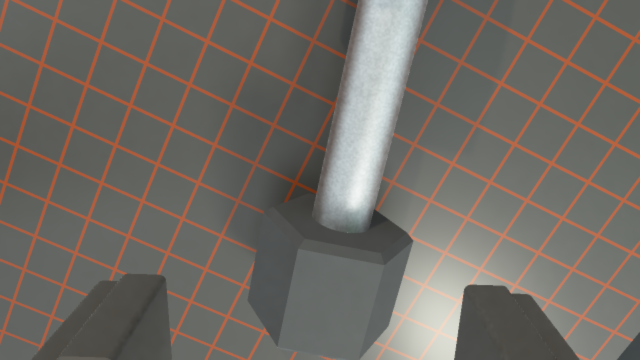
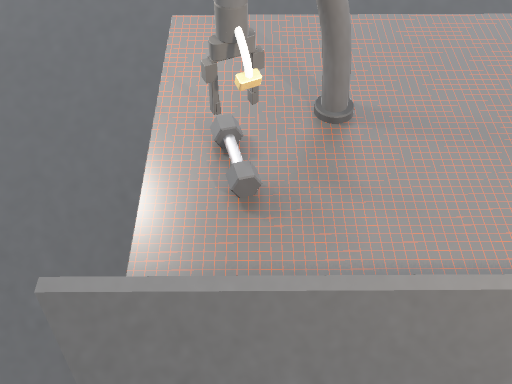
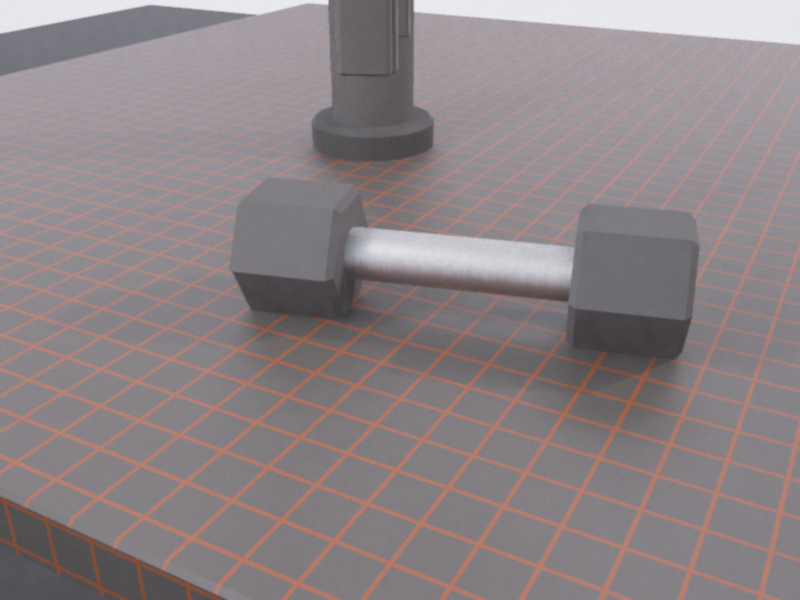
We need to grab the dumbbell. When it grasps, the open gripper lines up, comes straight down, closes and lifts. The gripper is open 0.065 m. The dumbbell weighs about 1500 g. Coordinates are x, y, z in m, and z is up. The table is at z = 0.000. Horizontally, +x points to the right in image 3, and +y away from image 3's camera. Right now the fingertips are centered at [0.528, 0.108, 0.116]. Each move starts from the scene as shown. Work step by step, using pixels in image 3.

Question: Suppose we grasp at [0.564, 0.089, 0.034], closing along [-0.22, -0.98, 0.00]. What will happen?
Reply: Open fingertips: [446, 279] and [469, 222]
Their height above the table: 0.034 m
Way in: clear.
The fingers overlap it by 0.006 m from their tips.
They meet a corner or a slope.
That's too steep for friction to hold.
Answer: It slips out of the fingers as they lift.

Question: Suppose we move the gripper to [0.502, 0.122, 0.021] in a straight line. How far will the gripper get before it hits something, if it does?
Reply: Path of the gripper's tip: [376, 51] to [326, 245]
Height above the table: 0.116 m to 0.021 m
After 0.066 m, a finger hits the dumbbell at [333, 209].
Answer: About 0.066 m
